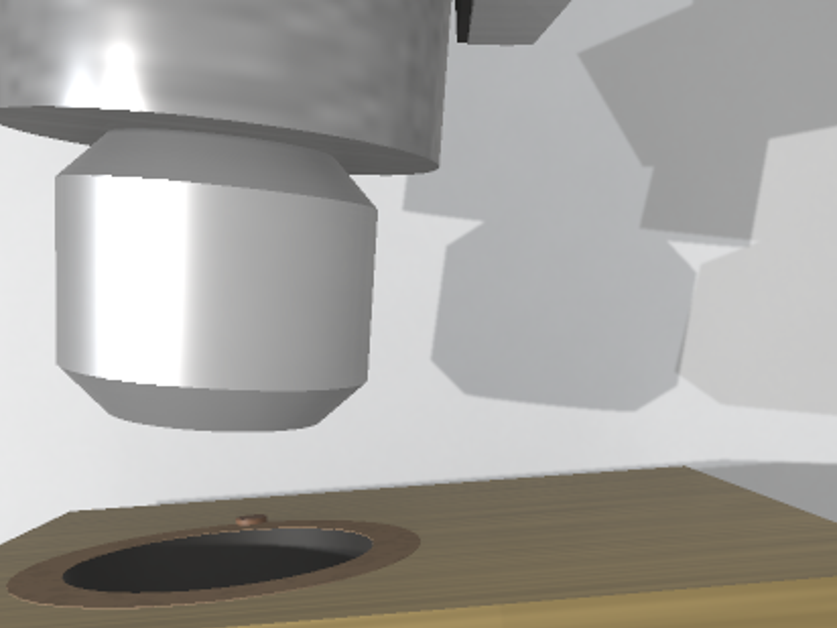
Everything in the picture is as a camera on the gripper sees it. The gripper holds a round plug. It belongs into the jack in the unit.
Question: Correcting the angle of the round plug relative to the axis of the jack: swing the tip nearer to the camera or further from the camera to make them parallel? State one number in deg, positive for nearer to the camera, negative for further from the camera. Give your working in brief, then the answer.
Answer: If it were straight, the round plug would be seen about 87° from end-on
It's seen about 81° from end-on
Its tail end leans 87 - 81 = 6° nearer to the camera, so its tip points further from the camera
Final answer: 6
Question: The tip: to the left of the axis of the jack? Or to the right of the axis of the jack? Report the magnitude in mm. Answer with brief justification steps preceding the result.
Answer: Tip at (216, 413), jack at (223, 556)
Gap along the axis ≈ 7.8 mm
Pushed straight in, it lands at (230, 552)
Its miss has a component of 7.1 px to the right
Scale that way ≈ 18.63 px/mm
Offset = 7.1 / 18.63 = 0.4 mm
Final answer: 0.4 mm right
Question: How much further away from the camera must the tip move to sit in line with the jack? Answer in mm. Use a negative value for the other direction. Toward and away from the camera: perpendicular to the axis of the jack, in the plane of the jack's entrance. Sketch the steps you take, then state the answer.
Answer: Tip at (216, 413), jack at (223, 556)
Gap along the axis ≈ 7.8 mm
Pushed straight in, it lands at (230, 552)
Its miss has a component of 2.8 px further from the camera
Scale that way ≈ 3.27 px/mm
Offset = 2.8 / 3.27 = 0.9 mm
Final answer: -0.9
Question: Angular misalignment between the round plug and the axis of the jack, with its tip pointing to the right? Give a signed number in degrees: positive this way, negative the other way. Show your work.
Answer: Tip at (216, 413)
20 mm back along its center line: (228, 22)
If it were straight, that would be at (178, 30)
The difference has a component of 49.5 px to the right
At about 20.13 px/mm, that's 49.5 / 20.13 = 2.5 mm
Its tail end leans asin(2.5 / 20) = 7° that way, so its tip points to the left
Final answer: -7
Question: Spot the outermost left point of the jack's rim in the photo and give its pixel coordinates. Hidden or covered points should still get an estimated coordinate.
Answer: (63, 574)
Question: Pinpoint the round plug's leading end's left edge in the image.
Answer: (106, 409)
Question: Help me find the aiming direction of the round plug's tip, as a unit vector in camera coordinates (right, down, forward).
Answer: [-0.09, 0.97, 0.21]
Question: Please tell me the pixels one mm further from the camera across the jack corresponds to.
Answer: 3.3
